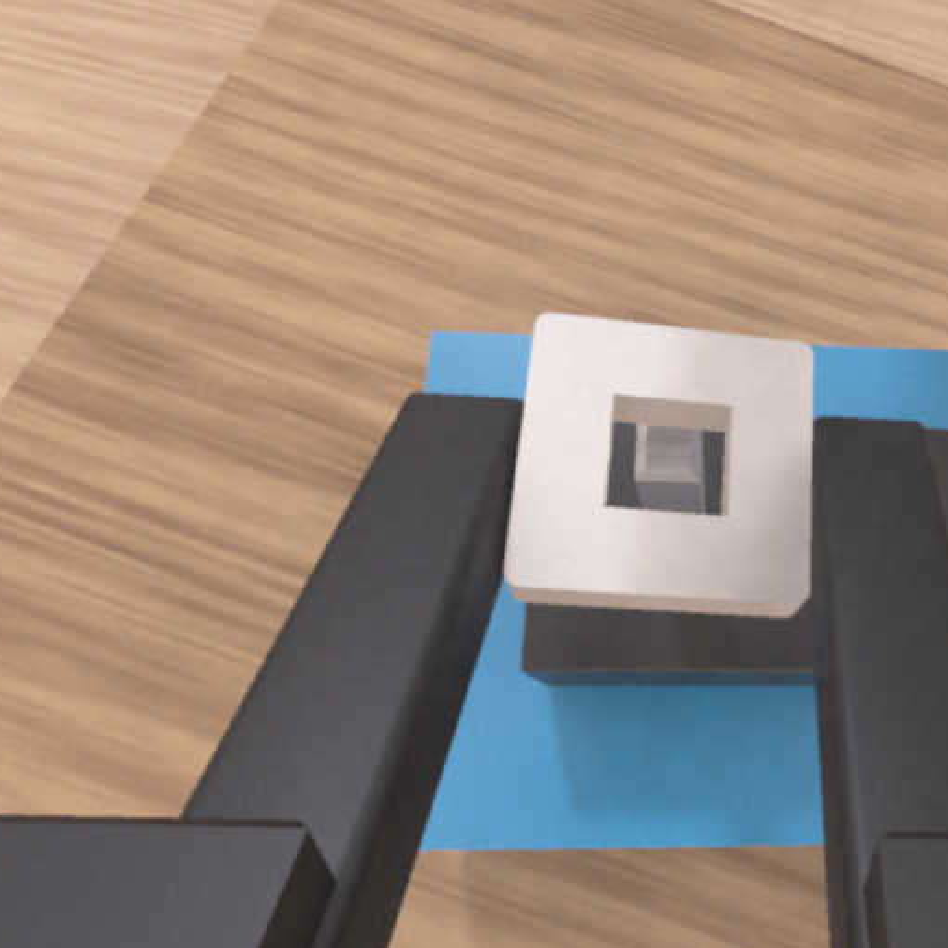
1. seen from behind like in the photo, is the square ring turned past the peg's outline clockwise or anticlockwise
clockwise
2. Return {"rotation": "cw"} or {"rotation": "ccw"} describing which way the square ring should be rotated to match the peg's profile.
{"rotation": "ccw"}
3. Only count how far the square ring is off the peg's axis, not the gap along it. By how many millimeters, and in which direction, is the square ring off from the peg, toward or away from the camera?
4.6 mm toward the camera
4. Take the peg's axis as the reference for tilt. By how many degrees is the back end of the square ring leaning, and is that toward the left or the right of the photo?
6°, toward the right.
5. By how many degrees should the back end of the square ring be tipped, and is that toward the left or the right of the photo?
6°, toward the left.
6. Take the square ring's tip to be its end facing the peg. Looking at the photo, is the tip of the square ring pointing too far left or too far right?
It's pointing too far left.
